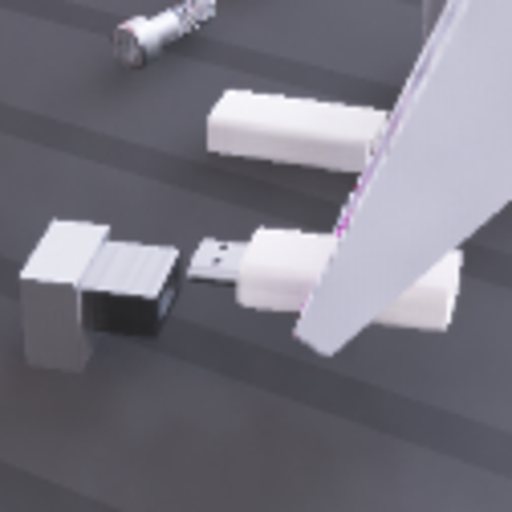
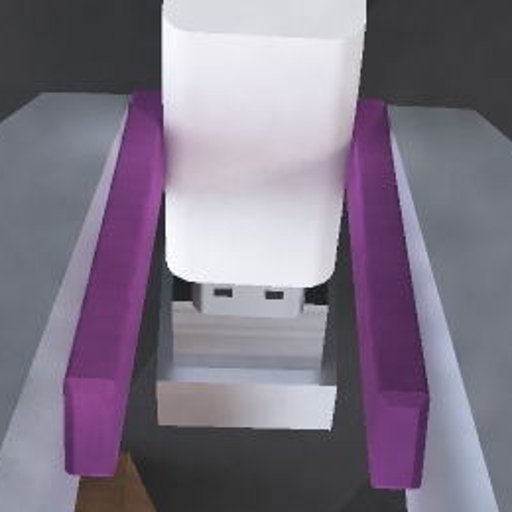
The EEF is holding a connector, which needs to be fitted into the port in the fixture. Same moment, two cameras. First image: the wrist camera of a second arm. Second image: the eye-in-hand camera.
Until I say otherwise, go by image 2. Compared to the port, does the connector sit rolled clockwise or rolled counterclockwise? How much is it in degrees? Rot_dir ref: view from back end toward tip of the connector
clockwise, 2 degrees
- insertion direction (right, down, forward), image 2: [-0.02, 0.56, 0.83]
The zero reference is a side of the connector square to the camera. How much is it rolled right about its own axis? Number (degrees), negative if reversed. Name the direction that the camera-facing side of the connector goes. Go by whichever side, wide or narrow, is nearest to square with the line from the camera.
0
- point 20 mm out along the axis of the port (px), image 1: (320, 312)
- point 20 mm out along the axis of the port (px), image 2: (258, 105)
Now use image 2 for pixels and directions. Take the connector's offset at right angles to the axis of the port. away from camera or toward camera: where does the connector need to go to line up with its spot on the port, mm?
away from camera, 5.4 mm
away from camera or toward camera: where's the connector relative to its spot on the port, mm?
toward camera, 5.4 mm
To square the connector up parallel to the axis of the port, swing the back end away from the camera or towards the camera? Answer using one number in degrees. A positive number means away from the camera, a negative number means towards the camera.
0
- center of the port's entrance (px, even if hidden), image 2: (250, 269)
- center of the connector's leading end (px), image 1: (195, 259)
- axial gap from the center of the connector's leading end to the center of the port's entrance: 3.5 mm
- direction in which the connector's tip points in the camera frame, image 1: [-0.96, -0.16, 0.24]
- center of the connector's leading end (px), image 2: (247, 303)
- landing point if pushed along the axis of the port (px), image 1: (168, 256)
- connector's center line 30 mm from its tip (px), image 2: (263, 29)
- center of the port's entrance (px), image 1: (168, 293)
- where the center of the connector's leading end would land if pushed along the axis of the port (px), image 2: (246, 328)
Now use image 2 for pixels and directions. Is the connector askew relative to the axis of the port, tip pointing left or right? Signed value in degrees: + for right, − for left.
0
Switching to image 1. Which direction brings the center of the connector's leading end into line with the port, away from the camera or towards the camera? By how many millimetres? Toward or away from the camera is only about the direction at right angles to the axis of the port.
away, 2.7 mm
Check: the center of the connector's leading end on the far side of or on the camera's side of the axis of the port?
camera's side
